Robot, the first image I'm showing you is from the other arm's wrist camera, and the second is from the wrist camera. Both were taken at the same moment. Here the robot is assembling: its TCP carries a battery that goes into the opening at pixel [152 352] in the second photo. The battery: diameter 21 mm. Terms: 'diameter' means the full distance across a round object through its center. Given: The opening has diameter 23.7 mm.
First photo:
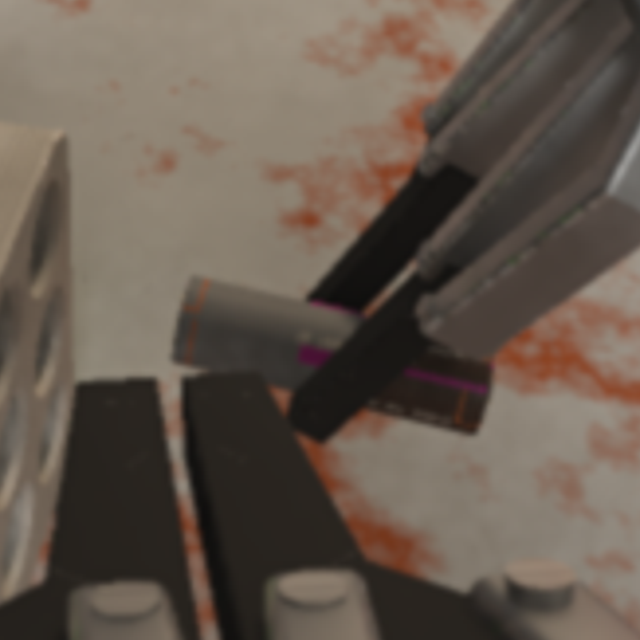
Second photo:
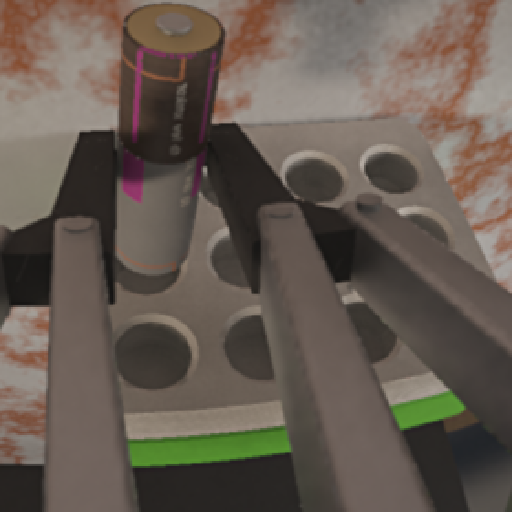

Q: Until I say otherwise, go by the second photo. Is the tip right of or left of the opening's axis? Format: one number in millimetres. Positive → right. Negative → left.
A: -1.5
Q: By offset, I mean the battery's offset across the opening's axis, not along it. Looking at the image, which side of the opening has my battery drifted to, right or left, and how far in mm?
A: Left, 1.5 mm
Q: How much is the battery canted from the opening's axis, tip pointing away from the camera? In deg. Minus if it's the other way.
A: -3
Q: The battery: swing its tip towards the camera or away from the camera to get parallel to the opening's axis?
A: away
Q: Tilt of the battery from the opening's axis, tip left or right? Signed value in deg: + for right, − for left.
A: -3
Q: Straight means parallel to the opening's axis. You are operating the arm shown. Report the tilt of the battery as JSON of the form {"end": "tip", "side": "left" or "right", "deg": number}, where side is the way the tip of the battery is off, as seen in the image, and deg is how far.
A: {"end": "tip", "side": "left", "deg": 3}
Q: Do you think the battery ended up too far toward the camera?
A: No
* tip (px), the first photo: (181, 318)
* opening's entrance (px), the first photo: (46, 238)
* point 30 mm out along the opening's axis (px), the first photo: (176, 258)
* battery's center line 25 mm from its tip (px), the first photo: (287, 343)
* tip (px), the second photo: (151, 245)
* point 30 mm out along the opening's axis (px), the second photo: (155, 306)
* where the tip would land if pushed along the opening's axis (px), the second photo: (149, 301)
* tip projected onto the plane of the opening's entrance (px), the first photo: (48, 297)
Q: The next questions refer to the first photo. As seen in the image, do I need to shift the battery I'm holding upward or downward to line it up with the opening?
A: upward
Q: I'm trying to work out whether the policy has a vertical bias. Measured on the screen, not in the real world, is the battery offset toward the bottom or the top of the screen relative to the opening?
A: Bottom
